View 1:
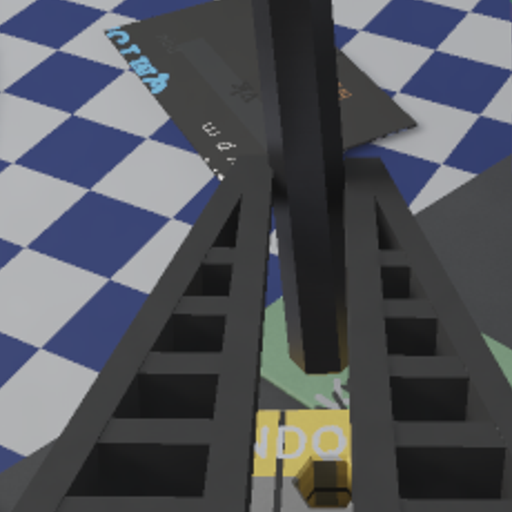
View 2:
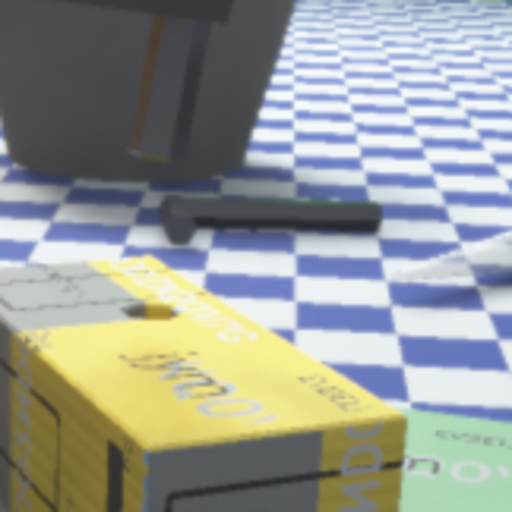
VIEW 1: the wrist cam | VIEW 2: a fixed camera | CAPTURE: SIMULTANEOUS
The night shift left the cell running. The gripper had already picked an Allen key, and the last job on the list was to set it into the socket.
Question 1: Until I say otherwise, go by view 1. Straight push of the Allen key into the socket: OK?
Not yet. Swing the Allen key's upper end 2° right and 11° closer to the camera, pivoting on its tip. Then slide it straight in.

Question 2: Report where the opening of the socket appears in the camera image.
(329, 481)

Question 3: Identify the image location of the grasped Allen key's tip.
(324, 359)

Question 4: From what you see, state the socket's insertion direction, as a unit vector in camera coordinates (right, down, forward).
[0.01, 0.79, 0.61]

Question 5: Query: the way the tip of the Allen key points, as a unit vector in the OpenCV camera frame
[0.06, 0.89, 0.45]

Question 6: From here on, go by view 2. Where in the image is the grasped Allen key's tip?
(155, 158)

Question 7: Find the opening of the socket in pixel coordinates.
(152, 311)

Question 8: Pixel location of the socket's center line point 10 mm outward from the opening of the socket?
(154, 255)

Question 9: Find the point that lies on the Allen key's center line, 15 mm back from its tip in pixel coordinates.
(172, 67)

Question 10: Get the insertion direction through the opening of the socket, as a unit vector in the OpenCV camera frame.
[-0.04, 0.93, 0.35]

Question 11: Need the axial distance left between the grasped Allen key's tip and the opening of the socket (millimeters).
26.7

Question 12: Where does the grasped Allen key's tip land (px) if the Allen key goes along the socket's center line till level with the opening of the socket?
(150, 311)

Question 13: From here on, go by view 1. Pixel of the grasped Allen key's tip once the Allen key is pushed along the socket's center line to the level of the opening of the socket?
(329, 483)

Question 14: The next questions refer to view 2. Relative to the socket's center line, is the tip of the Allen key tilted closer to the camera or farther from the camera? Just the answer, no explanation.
closer

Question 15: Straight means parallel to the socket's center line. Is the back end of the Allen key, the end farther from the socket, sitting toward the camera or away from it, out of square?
Away from it
